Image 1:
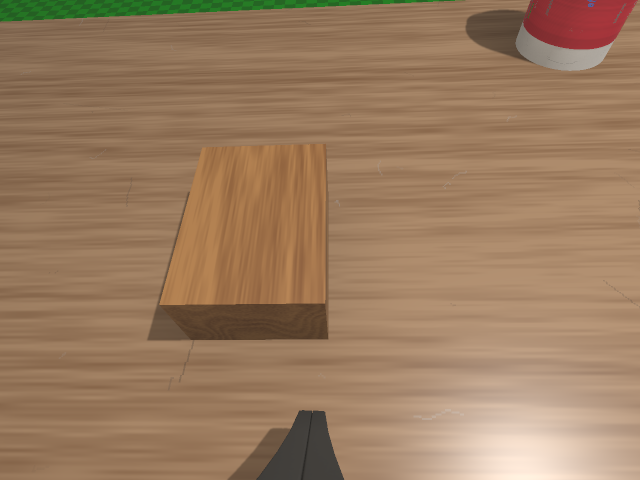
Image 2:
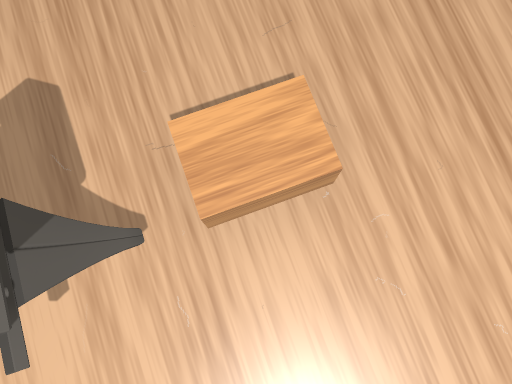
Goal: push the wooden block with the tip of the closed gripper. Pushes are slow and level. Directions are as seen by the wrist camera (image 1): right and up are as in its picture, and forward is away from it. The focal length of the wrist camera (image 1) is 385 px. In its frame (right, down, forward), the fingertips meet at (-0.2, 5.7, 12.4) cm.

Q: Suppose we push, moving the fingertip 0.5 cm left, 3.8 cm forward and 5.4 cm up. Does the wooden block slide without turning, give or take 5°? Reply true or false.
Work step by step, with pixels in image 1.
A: The push goes from (312, 416) to (302, 247).
In image 1, it goes mostly up.
The center of mass is at (261, 237). Projected to the push's height, it's at (258, 227).
The push's line passes right of the center of mass.
Pushing up, right of the center of mass, turns it counterclockwise.
Answer: false

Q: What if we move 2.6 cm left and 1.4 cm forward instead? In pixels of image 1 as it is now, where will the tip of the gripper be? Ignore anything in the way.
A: (240, 398)

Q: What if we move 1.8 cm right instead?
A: (367, 416)
